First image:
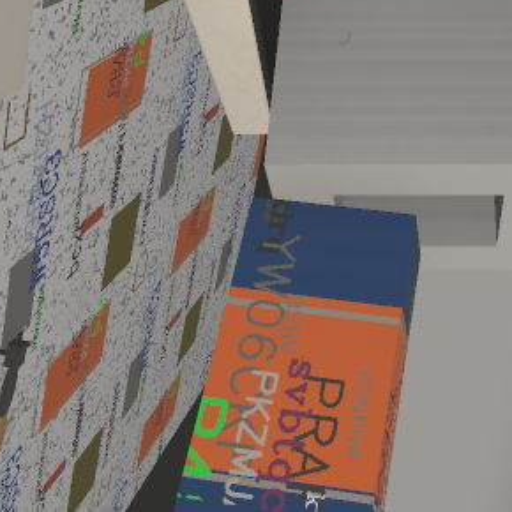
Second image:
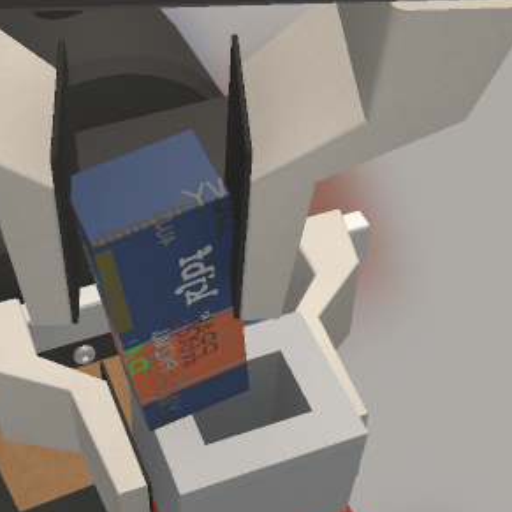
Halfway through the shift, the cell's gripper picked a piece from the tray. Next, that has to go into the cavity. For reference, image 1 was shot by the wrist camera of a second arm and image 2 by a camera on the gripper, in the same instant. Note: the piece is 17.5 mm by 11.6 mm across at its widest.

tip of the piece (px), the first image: (339, 226)
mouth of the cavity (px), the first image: (418, 221)
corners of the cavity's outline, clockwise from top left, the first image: (333, 195), (504, 195), (496, 245), (340, 246)
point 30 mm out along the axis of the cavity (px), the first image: (418, 504)
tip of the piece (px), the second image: (186, 381)
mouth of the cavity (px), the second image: (244, 396)
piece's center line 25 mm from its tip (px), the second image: (169, 304)
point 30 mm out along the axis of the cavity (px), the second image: (254, 282)
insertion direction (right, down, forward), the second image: [0.02, 0.66, 0.75]
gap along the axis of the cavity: 0.27 cm
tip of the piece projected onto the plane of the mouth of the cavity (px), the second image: (186, 390)
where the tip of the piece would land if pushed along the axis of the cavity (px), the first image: (341, 204)

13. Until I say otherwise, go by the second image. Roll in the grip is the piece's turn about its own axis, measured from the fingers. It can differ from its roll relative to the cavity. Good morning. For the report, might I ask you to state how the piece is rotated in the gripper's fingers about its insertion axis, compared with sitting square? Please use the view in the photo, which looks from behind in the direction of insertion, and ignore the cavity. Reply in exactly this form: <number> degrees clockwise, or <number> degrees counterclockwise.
20 degrees counterclockwise

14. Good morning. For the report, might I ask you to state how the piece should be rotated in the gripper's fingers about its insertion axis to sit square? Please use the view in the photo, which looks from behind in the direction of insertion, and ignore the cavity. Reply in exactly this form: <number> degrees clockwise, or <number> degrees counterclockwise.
20 degrees clockwise

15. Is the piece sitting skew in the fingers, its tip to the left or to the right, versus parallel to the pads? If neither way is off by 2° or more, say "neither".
right

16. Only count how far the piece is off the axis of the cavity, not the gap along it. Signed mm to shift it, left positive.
-9.7 mm

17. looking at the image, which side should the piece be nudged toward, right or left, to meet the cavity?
right

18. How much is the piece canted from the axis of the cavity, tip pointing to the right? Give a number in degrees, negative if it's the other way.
5

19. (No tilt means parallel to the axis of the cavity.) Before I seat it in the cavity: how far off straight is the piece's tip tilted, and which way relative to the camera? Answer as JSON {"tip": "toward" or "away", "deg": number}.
{"tip": "away", "deg": 7}

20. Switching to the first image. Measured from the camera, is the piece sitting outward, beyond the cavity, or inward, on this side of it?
Inward

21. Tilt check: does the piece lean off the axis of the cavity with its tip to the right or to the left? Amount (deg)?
right, 8°

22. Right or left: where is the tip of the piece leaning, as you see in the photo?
right
